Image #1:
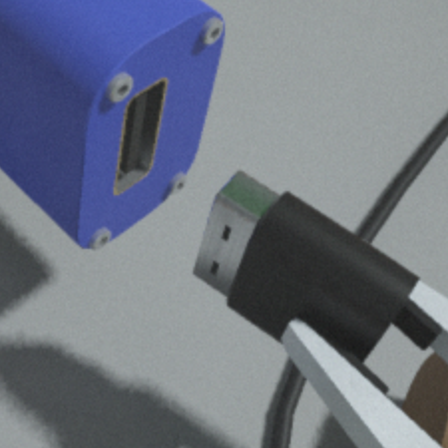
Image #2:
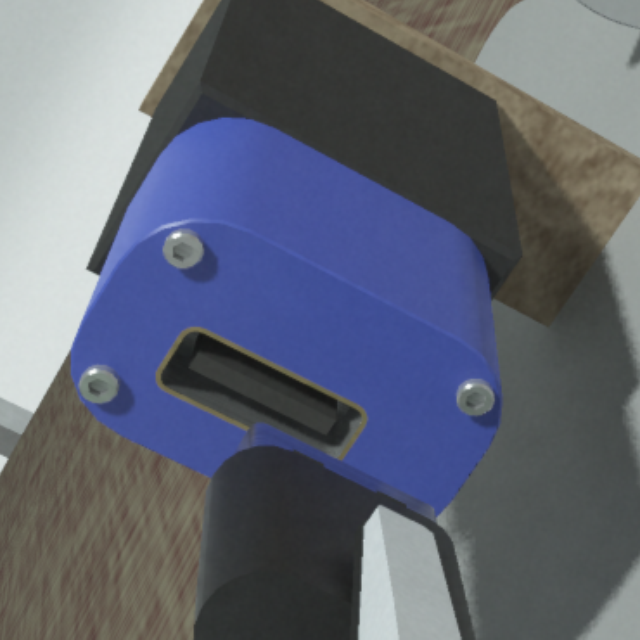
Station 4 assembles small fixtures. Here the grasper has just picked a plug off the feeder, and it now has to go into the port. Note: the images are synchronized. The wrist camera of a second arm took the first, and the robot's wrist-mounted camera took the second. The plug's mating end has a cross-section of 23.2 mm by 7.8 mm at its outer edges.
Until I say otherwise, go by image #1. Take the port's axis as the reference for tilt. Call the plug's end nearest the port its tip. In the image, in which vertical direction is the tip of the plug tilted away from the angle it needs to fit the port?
Down

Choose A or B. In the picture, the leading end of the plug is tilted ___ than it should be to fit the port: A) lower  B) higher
A

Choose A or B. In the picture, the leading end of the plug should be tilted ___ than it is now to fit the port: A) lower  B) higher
B

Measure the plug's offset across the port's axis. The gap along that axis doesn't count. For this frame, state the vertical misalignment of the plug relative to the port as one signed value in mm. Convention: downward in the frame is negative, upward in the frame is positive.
-2 mm

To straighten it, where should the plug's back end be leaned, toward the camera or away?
It should be leaned toward the camera.

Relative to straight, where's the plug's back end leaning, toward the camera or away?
It's leaning away from the camera.

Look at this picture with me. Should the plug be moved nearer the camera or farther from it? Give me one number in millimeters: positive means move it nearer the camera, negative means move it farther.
+9 mm

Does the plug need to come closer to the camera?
Yes.

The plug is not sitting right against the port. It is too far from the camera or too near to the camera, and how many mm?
Too far from the camera, by 9 mm.
